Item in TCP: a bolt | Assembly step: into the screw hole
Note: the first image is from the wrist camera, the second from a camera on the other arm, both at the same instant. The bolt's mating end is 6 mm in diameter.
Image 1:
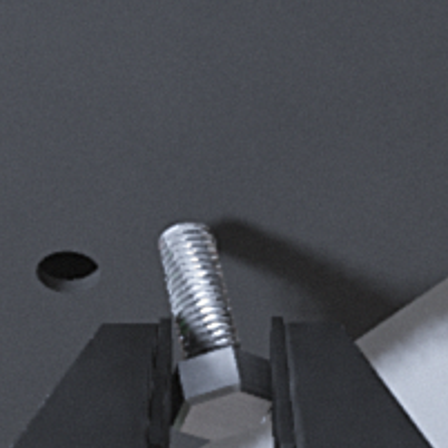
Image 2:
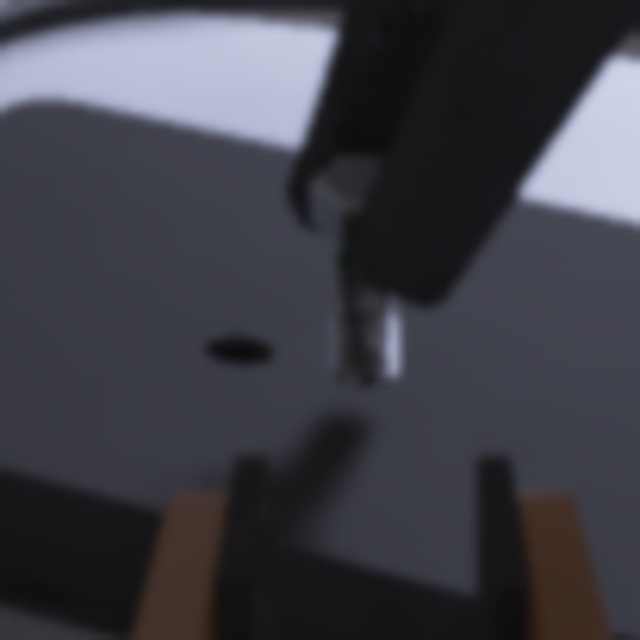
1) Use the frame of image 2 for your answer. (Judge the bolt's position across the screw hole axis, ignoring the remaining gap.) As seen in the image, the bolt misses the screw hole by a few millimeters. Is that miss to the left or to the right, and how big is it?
To the right, 12.3 mm

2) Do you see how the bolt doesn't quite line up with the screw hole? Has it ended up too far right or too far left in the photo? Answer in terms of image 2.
It's ended up too far right.

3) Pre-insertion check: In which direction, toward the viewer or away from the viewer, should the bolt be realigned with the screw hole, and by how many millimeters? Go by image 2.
Away from the viewer, 9.7 mm

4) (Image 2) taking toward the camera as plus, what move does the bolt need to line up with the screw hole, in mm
-9.7 mm

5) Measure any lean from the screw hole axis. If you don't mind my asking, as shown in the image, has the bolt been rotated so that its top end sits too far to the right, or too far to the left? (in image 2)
Its top end sits 3° too far to the left.

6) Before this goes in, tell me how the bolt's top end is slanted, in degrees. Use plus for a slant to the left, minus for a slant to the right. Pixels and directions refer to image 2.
+3°

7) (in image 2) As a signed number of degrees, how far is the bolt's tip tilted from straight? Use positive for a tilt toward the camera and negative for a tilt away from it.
-11°

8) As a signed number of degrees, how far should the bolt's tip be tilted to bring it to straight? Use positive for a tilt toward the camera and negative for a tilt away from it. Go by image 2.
+11°
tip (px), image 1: [185, 238]
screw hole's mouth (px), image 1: [68, 272]
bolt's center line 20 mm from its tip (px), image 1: [222, 400]
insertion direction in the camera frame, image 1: [-0.05, -0.75, 0.66]
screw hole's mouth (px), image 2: [240, 350]
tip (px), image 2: [363, 372]
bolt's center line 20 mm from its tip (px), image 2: [367, 194]
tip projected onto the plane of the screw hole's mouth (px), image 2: [360, 401]
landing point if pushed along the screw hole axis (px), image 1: [185, 217]
